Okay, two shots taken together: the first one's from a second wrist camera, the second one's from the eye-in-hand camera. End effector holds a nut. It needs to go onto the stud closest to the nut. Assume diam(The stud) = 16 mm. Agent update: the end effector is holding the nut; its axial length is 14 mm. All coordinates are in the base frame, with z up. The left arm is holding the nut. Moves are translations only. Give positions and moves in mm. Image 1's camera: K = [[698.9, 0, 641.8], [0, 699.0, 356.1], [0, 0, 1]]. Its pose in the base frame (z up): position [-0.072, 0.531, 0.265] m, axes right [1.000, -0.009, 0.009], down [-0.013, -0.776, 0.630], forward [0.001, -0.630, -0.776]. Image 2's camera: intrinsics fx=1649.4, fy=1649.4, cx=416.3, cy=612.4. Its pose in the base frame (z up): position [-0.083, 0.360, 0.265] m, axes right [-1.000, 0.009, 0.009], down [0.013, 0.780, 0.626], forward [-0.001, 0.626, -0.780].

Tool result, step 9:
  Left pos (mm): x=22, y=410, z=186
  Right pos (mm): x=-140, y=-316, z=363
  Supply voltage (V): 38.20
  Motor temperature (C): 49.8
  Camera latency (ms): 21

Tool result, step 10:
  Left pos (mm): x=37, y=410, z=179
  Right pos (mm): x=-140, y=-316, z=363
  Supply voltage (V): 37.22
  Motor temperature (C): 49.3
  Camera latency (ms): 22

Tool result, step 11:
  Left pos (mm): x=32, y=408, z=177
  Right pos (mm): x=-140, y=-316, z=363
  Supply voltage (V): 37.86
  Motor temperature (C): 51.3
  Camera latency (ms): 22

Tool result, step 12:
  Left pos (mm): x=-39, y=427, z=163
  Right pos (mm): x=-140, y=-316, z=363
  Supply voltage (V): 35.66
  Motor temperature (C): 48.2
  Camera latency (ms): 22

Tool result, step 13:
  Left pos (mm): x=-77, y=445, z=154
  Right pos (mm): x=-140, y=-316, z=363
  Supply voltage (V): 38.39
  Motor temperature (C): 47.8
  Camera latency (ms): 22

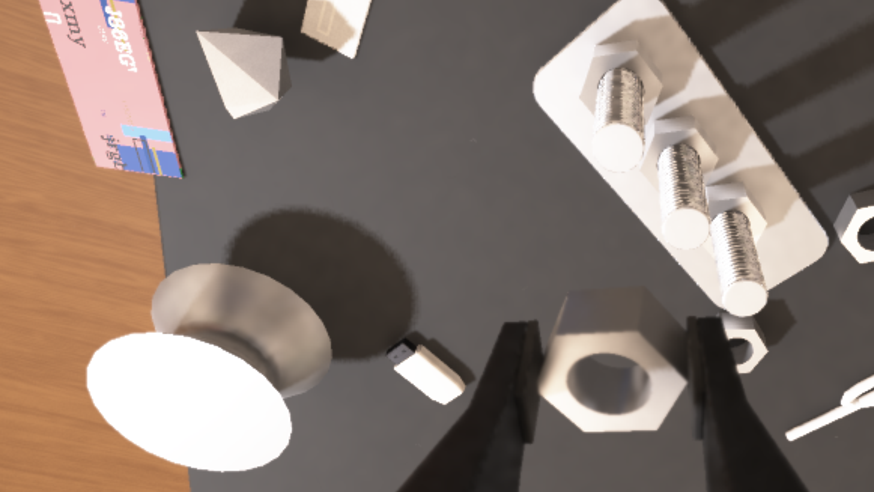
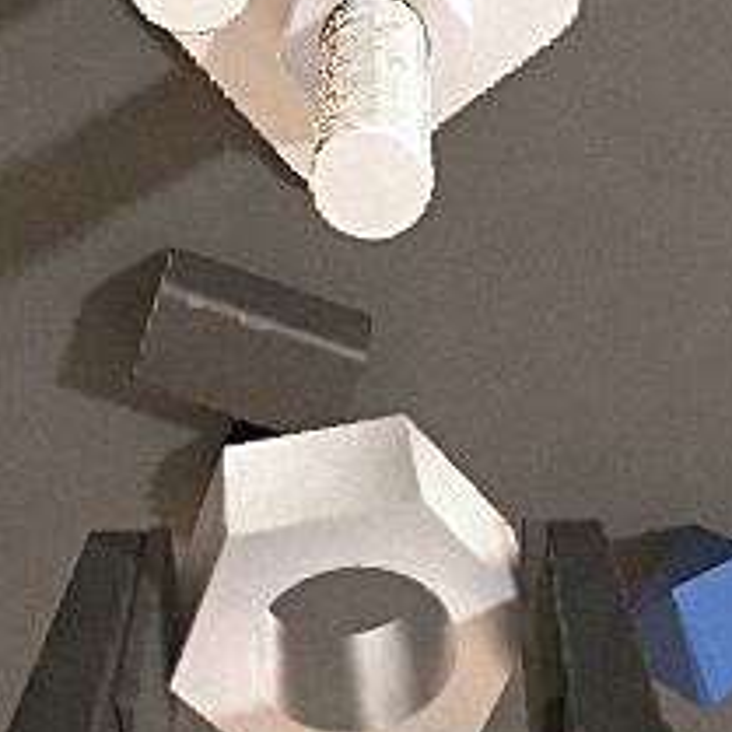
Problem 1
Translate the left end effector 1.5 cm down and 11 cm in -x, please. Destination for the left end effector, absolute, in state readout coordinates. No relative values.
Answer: x=-187, y=445, z=139
